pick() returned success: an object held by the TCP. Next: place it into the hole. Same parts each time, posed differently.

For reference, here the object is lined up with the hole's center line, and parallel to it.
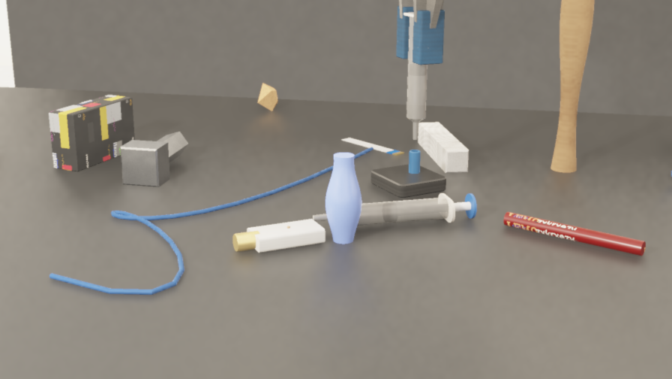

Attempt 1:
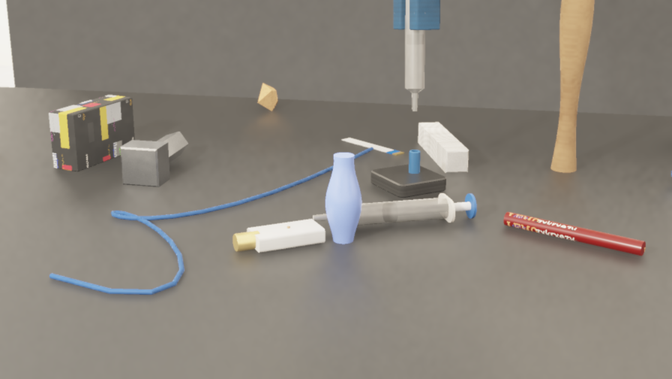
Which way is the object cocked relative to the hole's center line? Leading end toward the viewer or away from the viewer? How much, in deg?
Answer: 6° toward
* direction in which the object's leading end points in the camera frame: [0.01, 0.98, 0.20]
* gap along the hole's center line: 26.3 mm

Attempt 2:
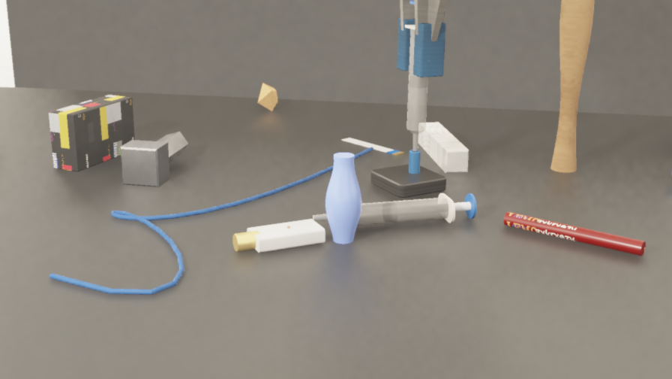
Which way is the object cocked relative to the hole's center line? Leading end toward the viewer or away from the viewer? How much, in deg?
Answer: 0°
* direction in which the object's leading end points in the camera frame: [-0.02, 0.95, 0.30]
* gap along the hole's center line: 0.2 mm

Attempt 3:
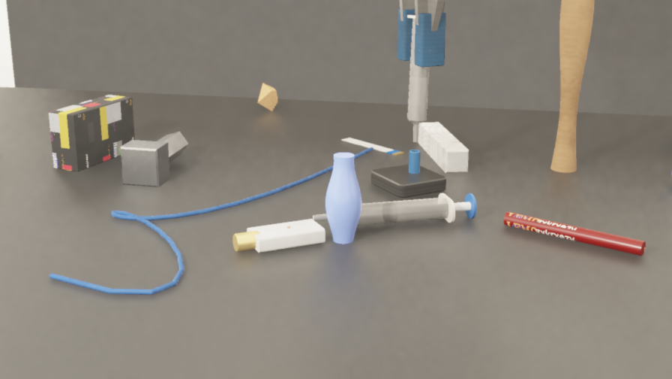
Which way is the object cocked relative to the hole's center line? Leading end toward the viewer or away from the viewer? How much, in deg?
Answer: 4° toward
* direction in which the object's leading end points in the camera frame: [-0.03, 0.97, 0.23]
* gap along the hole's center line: 5.7 mm
